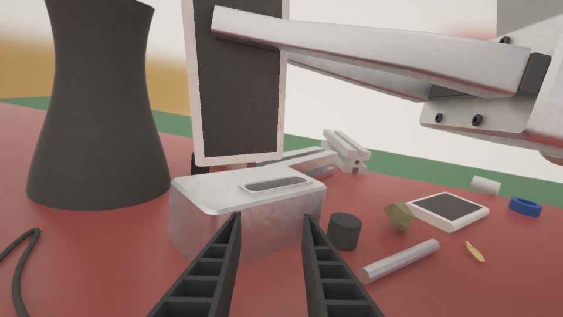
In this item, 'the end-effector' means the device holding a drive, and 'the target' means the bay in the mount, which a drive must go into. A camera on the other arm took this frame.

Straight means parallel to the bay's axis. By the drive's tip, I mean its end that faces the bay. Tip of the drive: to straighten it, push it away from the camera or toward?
Toward
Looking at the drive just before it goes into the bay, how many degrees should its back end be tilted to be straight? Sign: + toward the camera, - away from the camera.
-8°
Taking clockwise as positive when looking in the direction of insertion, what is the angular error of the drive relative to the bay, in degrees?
24°
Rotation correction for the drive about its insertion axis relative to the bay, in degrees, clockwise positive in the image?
-24
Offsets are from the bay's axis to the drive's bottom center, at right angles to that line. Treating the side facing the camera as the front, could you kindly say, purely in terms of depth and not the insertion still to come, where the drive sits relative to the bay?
In front of it
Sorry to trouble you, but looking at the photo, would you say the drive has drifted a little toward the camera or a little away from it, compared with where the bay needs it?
toward
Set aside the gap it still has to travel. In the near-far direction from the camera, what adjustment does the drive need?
Move it farther from the camera.
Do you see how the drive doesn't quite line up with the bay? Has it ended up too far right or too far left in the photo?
It's ended up too far left.
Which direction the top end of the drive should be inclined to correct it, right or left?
It should be inclined to the right.
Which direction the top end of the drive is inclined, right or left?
It is inclined to the left.
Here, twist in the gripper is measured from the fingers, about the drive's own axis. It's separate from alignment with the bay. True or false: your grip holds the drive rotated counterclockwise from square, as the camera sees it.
True
